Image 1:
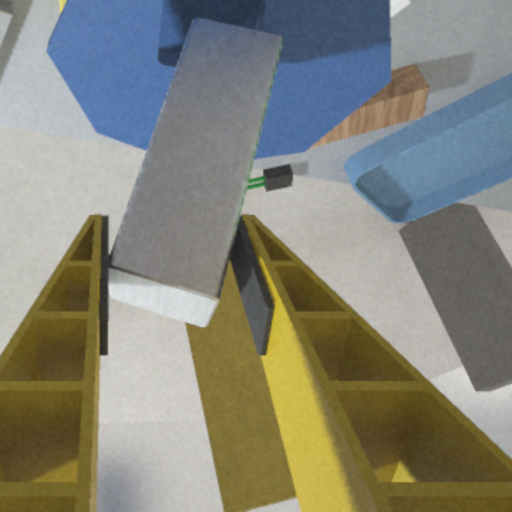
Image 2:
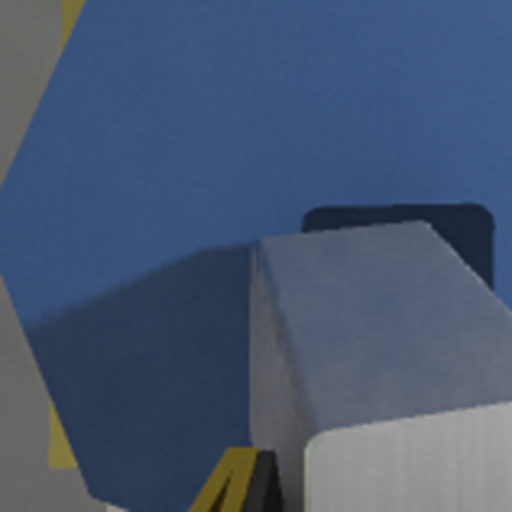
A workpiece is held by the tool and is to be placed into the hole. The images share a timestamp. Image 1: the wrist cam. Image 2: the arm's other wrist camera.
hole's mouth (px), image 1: (208, 33)
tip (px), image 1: (231, 55)
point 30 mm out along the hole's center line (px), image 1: (207, 107)
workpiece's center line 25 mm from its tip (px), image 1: (211, 124)
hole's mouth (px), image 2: (395, 303)
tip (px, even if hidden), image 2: (342, 322)
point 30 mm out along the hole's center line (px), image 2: (383, 409)
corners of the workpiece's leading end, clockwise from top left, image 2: (254, 241), (427, 223), (429, 402), (252, 429)
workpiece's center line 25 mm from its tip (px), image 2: (369, 380)
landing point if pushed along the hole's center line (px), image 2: (347, 299)
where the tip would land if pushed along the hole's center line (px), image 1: (231, 37)
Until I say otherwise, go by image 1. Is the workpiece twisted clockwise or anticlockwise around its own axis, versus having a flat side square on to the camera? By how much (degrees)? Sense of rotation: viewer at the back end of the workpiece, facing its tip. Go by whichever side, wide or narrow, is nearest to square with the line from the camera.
3° anticlockwise
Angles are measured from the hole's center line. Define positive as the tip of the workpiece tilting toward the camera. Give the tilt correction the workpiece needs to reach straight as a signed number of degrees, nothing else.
-6
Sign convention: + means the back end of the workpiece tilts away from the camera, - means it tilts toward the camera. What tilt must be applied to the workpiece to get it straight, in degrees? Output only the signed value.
-6
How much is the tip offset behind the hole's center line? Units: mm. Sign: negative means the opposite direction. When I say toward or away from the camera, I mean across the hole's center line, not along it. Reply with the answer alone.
2.0
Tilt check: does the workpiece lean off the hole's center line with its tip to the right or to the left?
right
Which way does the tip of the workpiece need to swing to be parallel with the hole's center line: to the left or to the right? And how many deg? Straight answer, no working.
13° left
